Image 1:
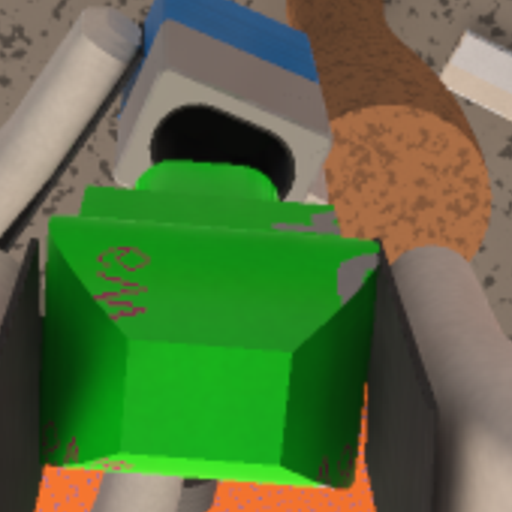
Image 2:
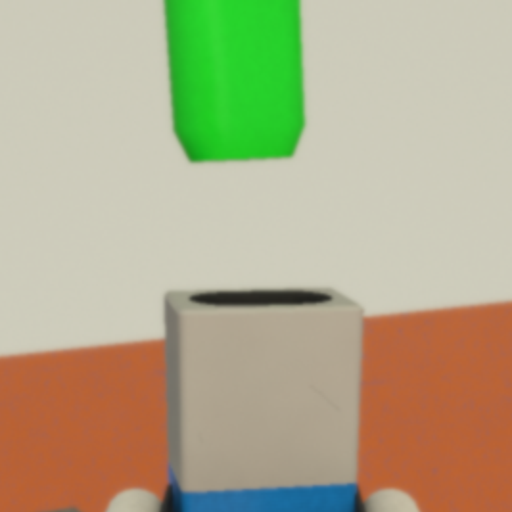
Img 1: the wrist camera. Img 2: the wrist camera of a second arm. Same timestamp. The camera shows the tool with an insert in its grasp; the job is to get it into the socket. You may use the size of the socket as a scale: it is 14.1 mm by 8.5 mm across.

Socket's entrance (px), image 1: (222, 160)
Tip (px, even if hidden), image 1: (205, 198)
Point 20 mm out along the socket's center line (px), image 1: (227, 230)
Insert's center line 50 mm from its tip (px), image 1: (205, 382)
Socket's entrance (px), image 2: (260, 297)
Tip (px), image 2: (241, 159)
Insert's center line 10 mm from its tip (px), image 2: (235, 50)
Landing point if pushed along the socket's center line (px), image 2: (241, 298)
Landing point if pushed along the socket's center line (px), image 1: (203, 153)
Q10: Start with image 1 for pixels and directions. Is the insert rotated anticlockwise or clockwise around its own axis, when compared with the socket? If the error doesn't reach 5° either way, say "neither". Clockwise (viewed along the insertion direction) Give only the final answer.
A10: Anticlockwise
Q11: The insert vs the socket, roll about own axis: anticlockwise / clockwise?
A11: Anticlockwise
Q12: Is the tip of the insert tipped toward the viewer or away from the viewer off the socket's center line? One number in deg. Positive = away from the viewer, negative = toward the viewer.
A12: +5
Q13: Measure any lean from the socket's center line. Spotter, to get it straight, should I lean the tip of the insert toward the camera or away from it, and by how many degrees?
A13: Toward the camera, 5°
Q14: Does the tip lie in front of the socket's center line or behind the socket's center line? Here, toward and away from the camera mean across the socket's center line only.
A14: In front
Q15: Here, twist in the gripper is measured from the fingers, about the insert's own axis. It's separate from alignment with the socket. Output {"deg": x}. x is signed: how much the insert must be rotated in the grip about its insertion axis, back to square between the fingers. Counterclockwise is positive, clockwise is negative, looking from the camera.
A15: {"deg": 5}
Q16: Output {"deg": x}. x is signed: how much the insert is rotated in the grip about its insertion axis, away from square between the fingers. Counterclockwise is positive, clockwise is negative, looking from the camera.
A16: {"deg": -5}
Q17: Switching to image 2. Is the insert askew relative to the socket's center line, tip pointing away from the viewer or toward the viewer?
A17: Toward
